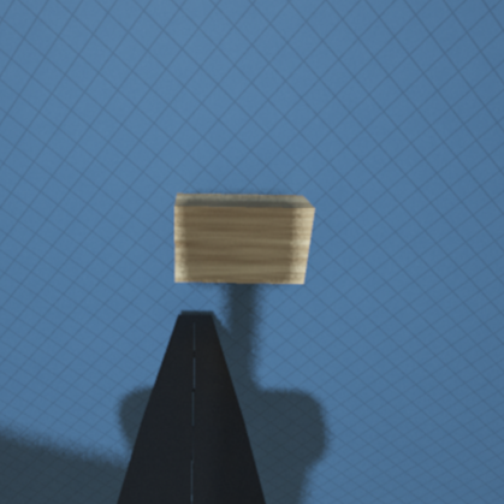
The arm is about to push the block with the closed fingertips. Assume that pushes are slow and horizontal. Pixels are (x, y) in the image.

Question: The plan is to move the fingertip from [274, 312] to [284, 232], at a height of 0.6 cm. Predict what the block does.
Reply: It slides, and turns counterclockwise by about 40° (seen from above).
